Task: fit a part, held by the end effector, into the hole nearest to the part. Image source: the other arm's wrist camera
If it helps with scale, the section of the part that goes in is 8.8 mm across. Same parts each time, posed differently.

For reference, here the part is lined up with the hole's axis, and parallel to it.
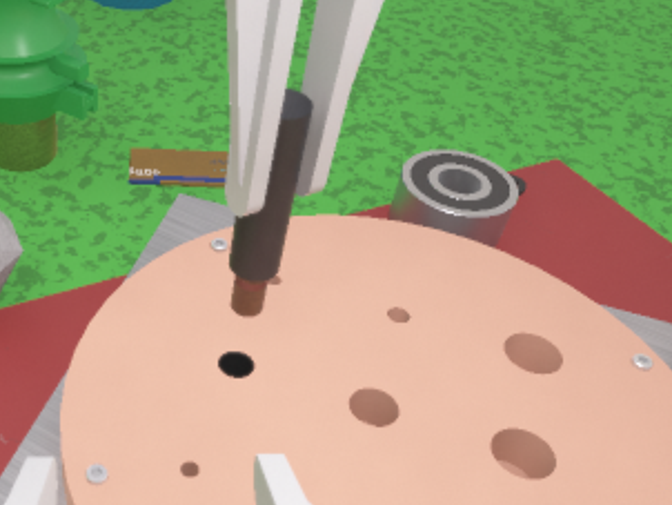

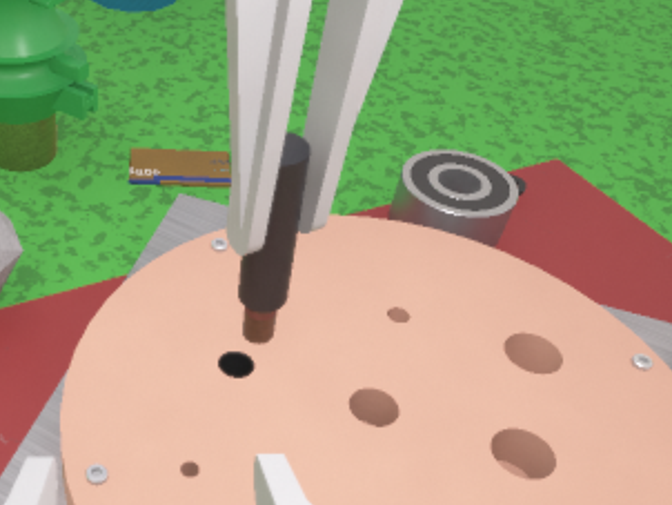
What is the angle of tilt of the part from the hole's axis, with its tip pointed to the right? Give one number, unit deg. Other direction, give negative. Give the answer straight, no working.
2.9
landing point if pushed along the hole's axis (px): (251, 366)

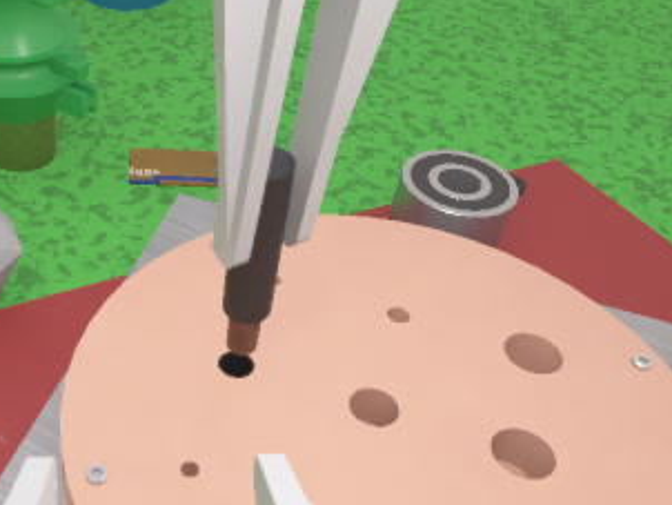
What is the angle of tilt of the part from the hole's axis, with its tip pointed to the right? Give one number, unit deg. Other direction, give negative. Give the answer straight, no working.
1.7
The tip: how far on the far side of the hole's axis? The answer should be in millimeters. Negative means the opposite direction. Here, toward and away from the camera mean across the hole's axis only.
-2
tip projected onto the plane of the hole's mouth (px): (236, 369)

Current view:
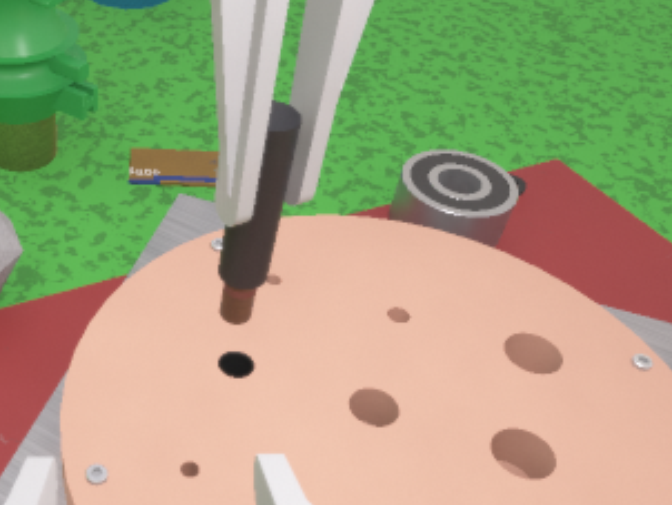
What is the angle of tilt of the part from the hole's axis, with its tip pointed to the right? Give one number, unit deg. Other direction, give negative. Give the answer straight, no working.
-0.9
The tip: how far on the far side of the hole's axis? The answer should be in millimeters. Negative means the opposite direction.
0
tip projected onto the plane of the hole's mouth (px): (227, 362)

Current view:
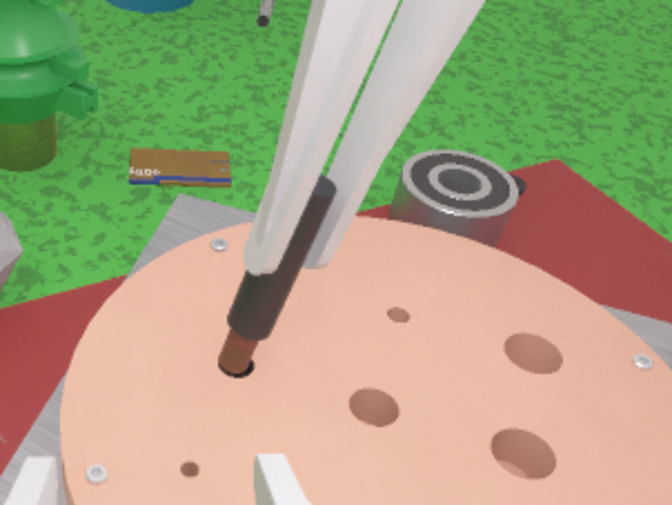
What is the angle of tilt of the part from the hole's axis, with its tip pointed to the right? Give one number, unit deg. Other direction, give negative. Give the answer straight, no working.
-10.9
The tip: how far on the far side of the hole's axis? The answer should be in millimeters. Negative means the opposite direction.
-1
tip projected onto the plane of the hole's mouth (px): (231, 366)

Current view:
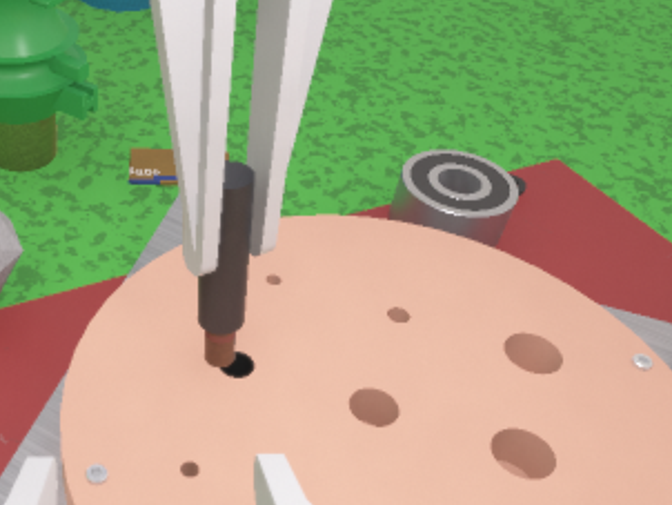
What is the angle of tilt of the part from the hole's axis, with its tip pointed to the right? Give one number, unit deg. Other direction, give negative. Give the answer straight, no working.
4.5
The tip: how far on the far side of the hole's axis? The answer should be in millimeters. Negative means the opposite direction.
0
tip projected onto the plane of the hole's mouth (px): (218, 360)

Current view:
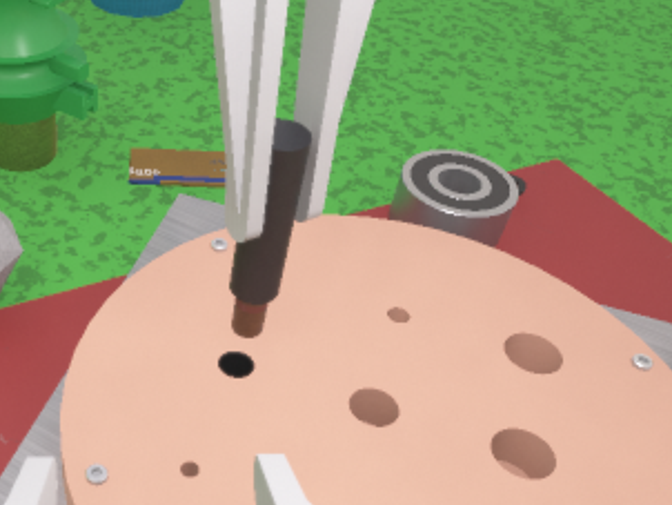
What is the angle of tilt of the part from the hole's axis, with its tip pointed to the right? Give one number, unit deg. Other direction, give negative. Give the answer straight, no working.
0.0
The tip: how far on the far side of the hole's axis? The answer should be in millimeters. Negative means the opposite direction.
-1
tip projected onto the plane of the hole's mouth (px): (239, 367)

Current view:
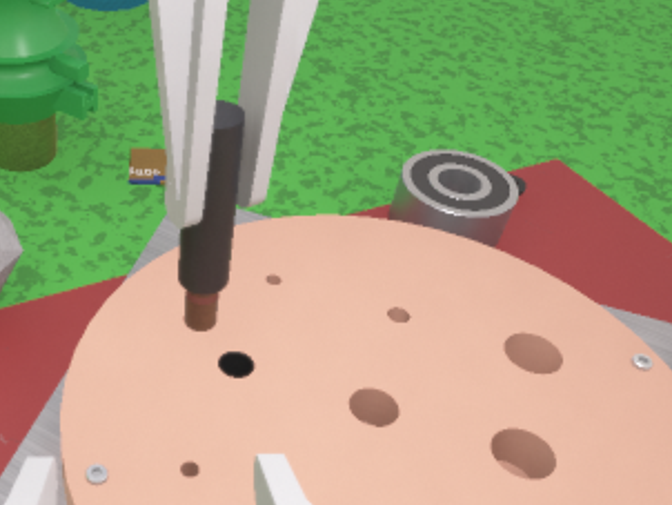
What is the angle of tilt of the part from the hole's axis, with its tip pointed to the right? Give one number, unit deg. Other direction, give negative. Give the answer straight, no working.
2.2
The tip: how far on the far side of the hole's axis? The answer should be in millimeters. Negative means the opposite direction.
-6
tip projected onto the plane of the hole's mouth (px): (193, 372)
